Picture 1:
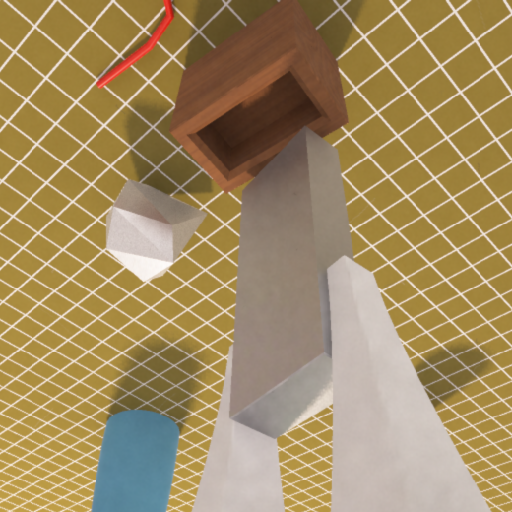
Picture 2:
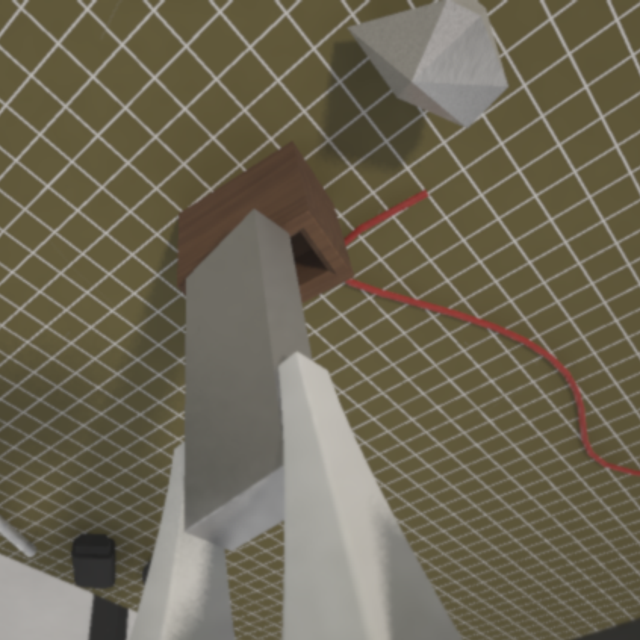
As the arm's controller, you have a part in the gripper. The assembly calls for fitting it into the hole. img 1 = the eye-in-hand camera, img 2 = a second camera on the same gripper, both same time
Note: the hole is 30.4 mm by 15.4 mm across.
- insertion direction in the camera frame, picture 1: [0.04, -0.69, 0.73]
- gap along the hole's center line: 3 mm
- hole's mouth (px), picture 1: (257, 127)
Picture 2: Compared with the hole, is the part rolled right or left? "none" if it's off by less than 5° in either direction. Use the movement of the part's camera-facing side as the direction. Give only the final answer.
left
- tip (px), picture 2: (235, 256)
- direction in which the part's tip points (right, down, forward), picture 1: [0.04, -0.69, 0.73]
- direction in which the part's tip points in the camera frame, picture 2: [0.01, -0.71, 0.70]
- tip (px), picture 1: (288, 170)
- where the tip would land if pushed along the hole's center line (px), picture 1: (288, 163)
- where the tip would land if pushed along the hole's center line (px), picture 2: (235, 248)
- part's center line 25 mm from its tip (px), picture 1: (290, 228)
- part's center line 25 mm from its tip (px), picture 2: (241, 322)
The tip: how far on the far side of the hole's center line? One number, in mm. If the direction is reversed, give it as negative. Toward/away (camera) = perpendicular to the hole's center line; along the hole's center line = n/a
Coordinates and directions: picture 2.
-12
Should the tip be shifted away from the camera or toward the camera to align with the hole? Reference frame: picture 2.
away
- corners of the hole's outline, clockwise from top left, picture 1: (194, 135), (290, 73), (322, 119), (229, 175)
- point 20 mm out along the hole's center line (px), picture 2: (271, 333)
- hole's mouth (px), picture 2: (265, 282)
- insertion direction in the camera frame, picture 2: [0.01, -0.71, 0.70]
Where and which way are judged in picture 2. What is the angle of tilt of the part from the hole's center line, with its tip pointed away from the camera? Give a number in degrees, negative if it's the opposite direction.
0.0
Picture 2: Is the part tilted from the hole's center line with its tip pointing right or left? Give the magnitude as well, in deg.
0.0°
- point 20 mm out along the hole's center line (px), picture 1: (256, 170)
